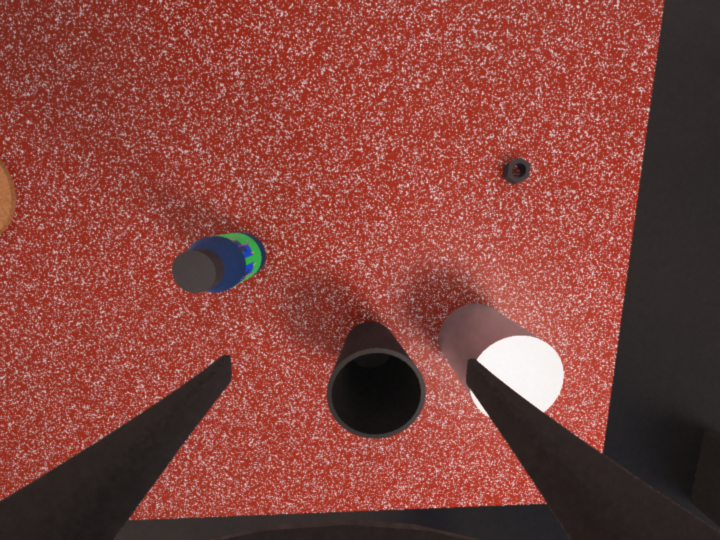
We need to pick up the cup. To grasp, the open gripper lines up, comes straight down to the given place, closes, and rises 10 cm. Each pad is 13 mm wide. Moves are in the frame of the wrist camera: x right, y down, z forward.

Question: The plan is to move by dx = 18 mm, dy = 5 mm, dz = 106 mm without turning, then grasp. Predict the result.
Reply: It slips out as the fingers close.

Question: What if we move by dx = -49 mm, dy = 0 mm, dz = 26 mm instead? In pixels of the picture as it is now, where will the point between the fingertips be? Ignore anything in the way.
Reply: (258, 352)

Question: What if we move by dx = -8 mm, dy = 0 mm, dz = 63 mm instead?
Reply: (341, 337)

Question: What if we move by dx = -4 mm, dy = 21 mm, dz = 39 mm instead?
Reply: (346, 383)

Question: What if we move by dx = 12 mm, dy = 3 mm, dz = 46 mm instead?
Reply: (373, 347)

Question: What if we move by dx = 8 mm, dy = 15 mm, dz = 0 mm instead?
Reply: (369, 402)

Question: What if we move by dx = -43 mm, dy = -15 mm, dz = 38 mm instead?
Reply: (277, 320)

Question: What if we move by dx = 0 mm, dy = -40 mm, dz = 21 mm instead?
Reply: (351, 276)
